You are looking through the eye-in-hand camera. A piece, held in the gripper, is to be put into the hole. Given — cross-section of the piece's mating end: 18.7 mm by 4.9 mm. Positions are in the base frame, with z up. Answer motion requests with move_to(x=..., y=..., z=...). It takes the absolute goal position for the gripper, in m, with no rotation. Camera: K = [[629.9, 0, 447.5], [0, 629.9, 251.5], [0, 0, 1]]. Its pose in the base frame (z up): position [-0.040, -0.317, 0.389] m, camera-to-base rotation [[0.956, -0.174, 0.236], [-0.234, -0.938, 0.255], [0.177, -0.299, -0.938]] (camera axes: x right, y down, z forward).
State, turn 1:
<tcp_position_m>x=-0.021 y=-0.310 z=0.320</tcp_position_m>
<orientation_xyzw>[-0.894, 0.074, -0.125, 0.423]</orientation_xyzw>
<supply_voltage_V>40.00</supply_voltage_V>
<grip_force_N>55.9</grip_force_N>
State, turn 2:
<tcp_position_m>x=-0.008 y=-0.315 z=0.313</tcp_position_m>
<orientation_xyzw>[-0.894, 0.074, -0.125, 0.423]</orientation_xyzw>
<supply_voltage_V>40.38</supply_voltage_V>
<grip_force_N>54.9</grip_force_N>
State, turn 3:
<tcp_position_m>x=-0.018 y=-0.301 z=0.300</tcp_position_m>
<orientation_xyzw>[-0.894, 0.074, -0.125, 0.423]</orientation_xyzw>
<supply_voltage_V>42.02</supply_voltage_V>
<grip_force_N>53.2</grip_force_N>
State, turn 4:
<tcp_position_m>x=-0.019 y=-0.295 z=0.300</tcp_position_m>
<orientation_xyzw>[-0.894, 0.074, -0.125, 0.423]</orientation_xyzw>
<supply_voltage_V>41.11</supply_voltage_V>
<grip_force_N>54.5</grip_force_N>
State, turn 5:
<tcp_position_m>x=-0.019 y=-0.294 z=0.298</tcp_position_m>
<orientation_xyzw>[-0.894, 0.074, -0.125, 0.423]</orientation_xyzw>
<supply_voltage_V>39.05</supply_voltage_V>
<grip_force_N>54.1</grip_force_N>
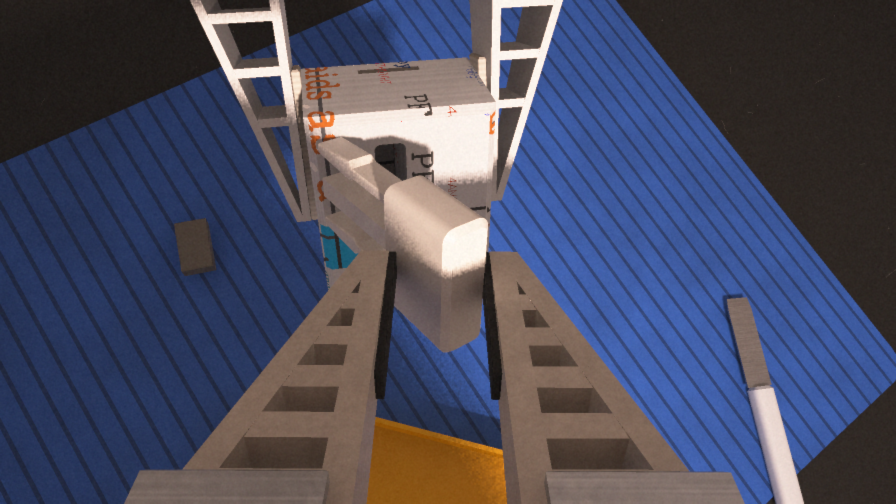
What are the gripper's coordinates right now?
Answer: x=-0.019 y=-0.294 z=0.298

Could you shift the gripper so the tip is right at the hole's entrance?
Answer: move_to(x=-0.008, y=-0.296, z=0.294)

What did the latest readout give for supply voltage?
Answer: 39.05 V
